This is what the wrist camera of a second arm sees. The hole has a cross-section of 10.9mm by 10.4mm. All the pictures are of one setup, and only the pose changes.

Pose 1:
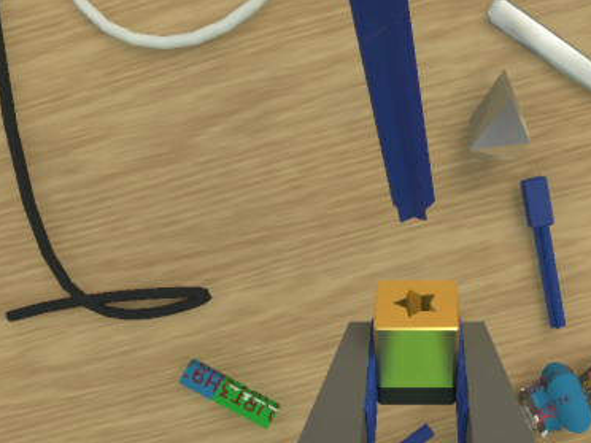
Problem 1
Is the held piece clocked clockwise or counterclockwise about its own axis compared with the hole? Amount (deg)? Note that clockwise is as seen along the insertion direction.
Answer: clockwise, 20 degrees

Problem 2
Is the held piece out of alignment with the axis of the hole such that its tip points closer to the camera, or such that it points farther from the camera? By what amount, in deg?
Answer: farther, 17 degrees

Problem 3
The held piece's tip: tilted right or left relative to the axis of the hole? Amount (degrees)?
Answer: right, 7 degrees

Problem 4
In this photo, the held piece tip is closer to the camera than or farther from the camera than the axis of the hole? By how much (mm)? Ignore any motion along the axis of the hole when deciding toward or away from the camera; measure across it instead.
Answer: farther, 4 mm
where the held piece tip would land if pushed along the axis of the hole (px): [414, 292]

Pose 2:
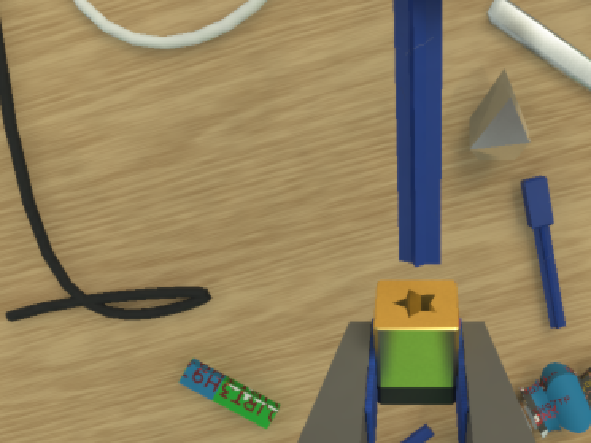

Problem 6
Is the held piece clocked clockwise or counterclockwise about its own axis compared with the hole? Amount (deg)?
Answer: counterclockwise, 4 degrees

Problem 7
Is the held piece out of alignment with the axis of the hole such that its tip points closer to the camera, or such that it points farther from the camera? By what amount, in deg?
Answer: closer, 15 degrees

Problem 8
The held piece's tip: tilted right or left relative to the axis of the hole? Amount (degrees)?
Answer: right, 1 degree

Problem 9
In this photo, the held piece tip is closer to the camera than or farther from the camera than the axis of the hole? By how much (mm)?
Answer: closer, 2 mm
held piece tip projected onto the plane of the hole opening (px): [421, 307]

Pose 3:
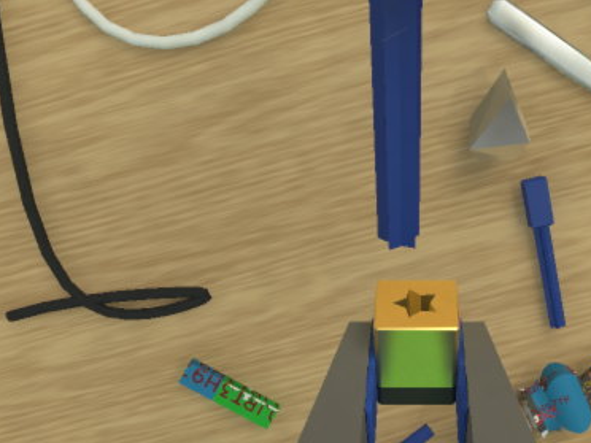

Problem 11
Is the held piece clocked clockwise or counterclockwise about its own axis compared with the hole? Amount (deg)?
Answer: clockwise, 9 degrees

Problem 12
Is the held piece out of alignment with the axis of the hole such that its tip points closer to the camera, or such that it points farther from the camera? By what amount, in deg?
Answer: 0 degrees

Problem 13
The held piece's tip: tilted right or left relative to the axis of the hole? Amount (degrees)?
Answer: 0 degrees

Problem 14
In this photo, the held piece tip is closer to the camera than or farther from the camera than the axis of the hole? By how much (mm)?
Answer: farther, 1 mm
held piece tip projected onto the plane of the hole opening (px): [400, 299]

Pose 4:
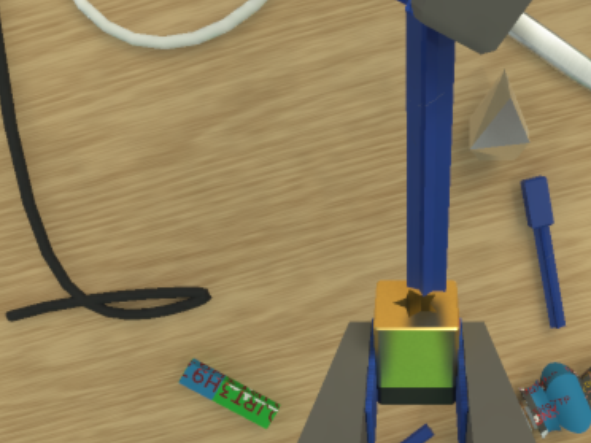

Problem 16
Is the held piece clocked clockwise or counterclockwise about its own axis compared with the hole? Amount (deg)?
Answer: counterclockwise, 5 degrees

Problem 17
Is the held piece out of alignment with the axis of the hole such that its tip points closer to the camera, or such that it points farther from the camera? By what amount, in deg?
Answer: closer, 6 degrees

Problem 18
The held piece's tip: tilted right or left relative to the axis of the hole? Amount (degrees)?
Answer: 0 degrees

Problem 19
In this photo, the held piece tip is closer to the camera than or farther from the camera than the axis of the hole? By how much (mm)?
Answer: farther, 2 mm
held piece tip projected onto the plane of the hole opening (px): [427, 297]

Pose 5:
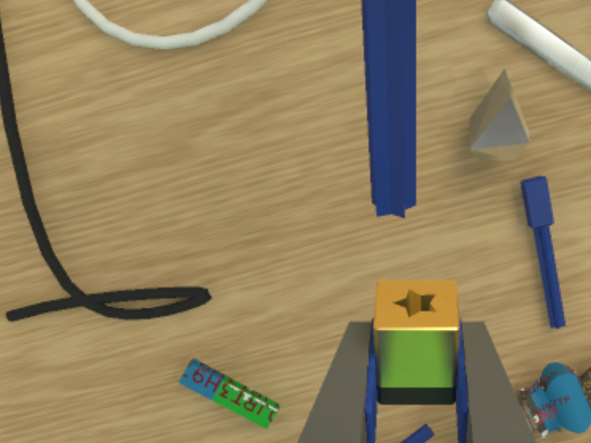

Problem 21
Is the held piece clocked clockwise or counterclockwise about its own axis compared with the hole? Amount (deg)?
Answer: clockwise, 24 degrees

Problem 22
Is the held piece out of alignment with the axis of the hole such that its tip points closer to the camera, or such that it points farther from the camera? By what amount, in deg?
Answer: 0 degrees

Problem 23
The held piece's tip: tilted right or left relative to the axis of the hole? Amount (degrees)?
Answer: 0 degrees

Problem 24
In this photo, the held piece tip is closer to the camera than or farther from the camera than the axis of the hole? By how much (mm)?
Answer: closer, 2 mm
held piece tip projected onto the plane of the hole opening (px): [395, 309]

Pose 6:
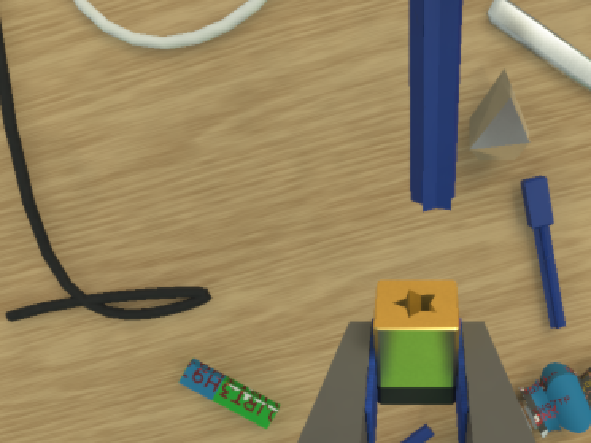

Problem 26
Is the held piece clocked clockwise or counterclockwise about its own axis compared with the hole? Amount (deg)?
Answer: clockwise, 10 degrees

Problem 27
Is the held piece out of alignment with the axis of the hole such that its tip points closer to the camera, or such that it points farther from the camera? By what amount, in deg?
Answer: closer, 2 degrees

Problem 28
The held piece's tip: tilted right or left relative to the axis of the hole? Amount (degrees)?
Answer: 0 degrees

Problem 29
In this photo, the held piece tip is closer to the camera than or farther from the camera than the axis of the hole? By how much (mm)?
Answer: closer, 2 mm
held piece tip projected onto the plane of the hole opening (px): [431, 308]

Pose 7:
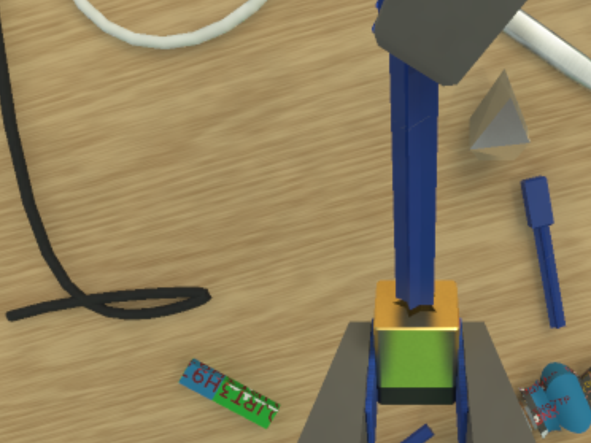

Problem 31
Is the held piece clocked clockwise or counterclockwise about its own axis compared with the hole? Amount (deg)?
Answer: 0 degrees

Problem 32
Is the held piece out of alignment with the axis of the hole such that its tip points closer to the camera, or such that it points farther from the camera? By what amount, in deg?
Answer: 0 degrees

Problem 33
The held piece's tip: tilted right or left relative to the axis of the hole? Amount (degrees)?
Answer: 0 degrees

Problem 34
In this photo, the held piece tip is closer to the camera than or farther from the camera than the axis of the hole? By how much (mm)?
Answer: 0 mm
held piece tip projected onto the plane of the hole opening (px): [416, 302]

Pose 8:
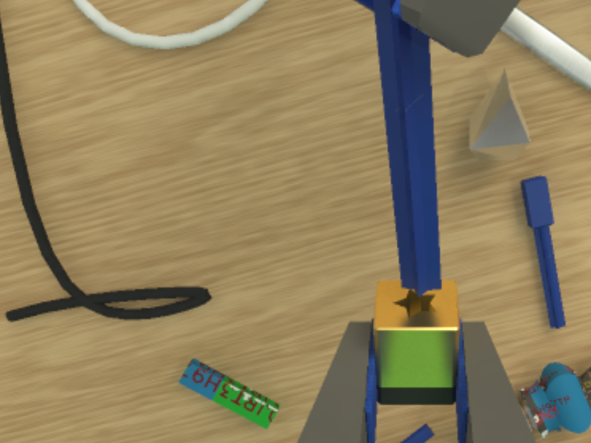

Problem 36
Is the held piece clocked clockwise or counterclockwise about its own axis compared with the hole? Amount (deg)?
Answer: counterclockwise, 10 degrees

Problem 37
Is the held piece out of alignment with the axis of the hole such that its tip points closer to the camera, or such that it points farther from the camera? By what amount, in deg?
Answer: 0 degrees

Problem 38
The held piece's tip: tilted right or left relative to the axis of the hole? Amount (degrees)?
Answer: right, 4 degrees

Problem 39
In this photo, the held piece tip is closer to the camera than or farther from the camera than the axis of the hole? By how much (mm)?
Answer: farther, 1 mm
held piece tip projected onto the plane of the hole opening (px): [422, 301]
